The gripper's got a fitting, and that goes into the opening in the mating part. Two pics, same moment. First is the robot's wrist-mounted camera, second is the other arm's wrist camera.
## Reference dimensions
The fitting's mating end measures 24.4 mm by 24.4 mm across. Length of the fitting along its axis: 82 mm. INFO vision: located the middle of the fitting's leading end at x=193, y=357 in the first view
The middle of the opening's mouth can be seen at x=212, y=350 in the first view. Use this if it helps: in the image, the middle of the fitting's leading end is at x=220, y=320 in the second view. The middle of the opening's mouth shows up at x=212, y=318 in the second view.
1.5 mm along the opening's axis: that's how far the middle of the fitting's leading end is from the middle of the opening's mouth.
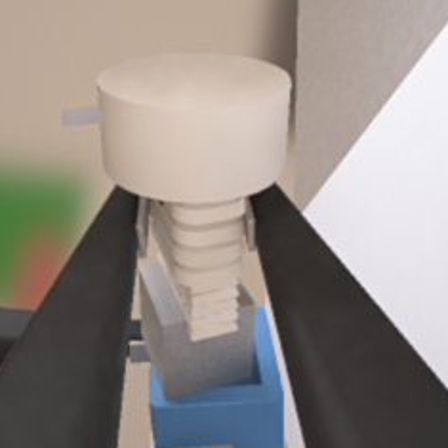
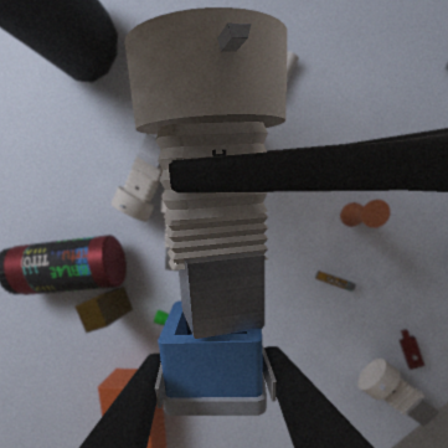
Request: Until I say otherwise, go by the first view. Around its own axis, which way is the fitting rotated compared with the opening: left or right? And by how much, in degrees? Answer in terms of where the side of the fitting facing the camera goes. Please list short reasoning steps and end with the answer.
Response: Across its tip, its midline runs from x=154, y=367 to x=231, y=347
Matched to the opening, that would run from x=153, y=357 to x=234, y=356
So it's rolled about 17° right
Final answer: right, 17°
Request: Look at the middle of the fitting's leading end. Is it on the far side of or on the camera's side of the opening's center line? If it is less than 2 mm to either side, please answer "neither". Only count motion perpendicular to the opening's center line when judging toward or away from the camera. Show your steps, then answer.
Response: The first view: tip at x=193, y=357, opening at x=212, y=350
The second view: tip at x=220, y=320, opening at x=212, y=318
Let g be the gap along the axis, d the offset away from the first view's camera, and s the offset to the right in the first view
s ≈ -5.3 mm
In the first view it looks -1.4 mm out along the axis: 0.71 g + 0.71 d + 0.02 s = -1.4
In the second view it looks 2.9 mm across the axis (right is positive): -1.0 d + 0.09 s = 2.9
Solving: g = 1.6 mm, d = -3.4 mm
Final answer: camera's side
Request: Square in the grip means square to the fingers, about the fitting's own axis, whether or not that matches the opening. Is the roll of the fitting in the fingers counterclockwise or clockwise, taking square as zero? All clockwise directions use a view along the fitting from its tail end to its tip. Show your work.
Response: Across its tip, its midline runs from x=154, y=367 to x=231, y=347
Square in the fingers, that would run from x=153, y=357 to x=234, y=356
So it's rolled about 17° counterclockwise
Final answer: counterclockwise
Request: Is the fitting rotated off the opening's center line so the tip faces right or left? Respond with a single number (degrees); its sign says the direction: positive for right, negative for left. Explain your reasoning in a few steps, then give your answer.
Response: Tip at x=193, y=357
50 mm back along its center line: x=193, y=202
If it were straight, that would be at x=182, y=202
The difference has a component of 11.2 px right
At about 4.03 px/mm, that's 11.2 / 4.03 = 2.8 mm
Its tail end leans asin(2.8 / 50) = 3° that way, so its tip points left
Final answer: -3
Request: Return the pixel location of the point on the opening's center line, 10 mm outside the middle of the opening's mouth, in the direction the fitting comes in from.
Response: x=210, y=323
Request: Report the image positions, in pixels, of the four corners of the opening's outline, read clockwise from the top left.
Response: x=168, y=322, x=250, y=317, x=262, y=384, x=167, y=390
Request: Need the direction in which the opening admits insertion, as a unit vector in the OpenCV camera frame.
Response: [0.07, 0.93, 0.37]
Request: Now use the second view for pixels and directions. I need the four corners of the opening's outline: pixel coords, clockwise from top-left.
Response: x=184, y=305, x=245, y=303, x=247, y=333, x=174, y=335
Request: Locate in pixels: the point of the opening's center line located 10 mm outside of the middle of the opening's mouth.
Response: x=211, y=293
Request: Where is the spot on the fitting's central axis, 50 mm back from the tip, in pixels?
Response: x=213, y=172
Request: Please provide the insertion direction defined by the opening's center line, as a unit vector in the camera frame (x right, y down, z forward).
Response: [0.06, 0.90, 0.43]
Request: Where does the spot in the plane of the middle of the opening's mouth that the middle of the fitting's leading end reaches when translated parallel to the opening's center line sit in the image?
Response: x=221, y=324
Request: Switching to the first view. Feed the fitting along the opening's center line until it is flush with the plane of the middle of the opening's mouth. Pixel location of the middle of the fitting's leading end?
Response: x=194, y=361
